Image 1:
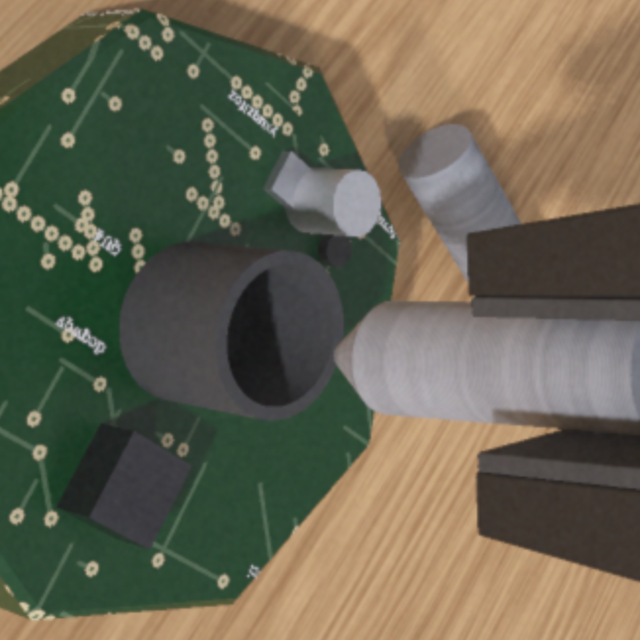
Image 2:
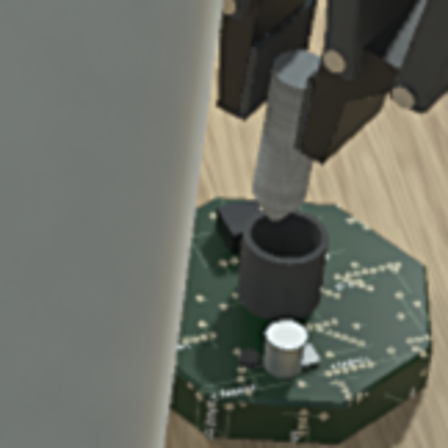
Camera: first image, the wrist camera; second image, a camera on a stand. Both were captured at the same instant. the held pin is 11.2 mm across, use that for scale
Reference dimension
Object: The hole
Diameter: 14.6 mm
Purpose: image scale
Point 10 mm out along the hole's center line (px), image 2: x=290, y=197
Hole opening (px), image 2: x=286, y=235
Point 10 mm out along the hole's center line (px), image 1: x=351, y=345
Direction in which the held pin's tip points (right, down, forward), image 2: [-0.10, 0.71, 0.70]
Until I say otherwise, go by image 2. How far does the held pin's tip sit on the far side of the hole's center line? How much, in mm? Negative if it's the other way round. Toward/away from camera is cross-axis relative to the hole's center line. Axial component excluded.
-1.6
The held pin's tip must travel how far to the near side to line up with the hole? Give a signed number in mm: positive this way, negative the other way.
-1.6
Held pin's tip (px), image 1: x=343, y=355
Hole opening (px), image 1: x=282, y=335
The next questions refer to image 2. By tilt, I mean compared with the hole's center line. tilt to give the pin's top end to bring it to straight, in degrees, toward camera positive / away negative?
-3°
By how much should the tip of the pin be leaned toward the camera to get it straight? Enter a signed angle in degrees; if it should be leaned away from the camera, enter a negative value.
3°
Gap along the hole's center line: 6.1 mm
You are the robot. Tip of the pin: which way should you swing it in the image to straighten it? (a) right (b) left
a
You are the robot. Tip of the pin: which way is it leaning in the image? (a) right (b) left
b
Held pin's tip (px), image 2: x=274, y=215
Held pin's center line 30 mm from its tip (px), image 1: x=584, y=366
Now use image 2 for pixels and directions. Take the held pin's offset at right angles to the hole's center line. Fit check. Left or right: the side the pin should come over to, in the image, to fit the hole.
Right
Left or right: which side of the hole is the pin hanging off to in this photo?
left
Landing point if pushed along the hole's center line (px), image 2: x=271, y=238
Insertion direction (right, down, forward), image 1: [-0.80, -0.02, 0.60]
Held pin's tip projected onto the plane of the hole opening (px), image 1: x=302, y=348
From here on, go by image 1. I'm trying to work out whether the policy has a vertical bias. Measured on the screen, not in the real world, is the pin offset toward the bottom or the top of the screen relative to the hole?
Bottom
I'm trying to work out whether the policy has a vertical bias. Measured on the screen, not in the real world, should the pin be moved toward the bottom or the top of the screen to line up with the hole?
Top
